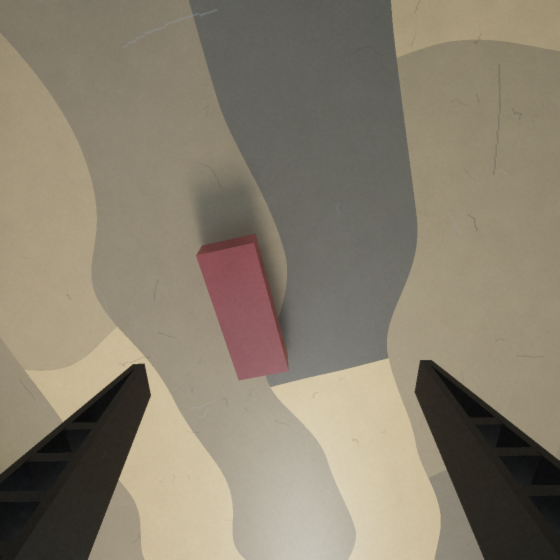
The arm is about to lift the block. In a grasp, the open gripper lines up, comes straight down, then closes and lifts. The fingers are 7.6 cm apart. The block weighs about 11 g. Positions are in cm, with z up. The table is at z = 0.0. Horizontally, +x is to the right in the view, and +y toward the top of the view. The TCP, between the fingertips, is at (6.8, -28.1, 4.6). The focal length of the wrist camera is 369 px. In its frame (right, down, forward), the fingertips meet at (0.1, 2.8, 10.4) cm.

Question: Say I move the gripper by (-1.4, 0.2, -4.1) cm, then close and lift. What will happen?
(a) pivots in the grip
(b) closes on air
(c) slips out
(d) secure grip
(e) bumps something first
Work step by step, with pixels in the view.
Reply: Open fingertips: (146, 306) and (345, 303)
Their height above the table: 0.6 cm
Way in: clear.
The fingers overlap it by 0.5 cm from their tips.
Width at the pads: 2.3 cm
Once gripped, the pads press on it head-on.
Weight: about 11 g
Center of mass: (246, 310), 0.3 cm horizontally from the middle of where it's gripped
The pads can hold that.
Answer: d
